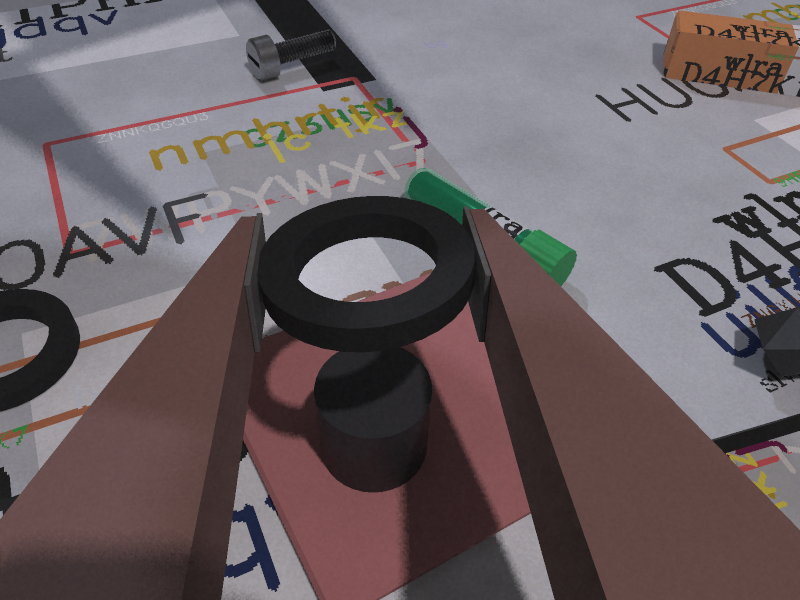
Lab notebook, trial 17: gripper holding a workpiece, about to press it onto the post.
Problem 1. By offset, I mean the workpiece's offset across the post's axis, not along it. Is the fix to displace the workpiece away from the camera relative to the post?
No
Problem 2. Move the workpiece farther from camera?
No
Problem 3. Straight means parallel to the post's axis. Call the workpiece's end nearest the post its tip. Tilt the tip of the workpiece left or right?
Left
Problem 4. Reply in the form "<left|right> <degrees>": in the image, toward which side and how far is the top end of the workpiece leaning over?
left 4
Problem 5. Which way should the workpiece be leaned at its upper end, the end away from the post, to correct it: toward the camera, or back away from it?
Toward the camera
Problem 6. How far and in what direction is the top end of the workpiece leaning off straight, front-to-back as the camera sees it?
6° away from the camera
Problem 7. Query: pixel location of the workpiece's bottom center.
(368, 278)
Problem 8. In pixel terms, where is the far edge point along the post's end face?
(372, 342)
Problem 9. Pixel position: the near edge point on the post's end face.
(374, 438)
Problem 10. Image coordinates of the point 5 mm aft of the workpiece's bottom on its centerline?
(365, 254)
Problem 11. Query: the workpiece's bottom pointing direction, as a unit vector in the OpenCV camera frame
[0.05, 0.76, 0.65]
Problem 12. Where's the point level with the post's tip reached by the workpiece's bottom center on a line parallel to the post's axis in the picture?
(369, 381)
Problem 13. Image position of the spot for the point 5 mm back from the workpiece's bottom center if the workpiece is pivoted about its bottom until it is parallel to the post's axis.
(367, 256)
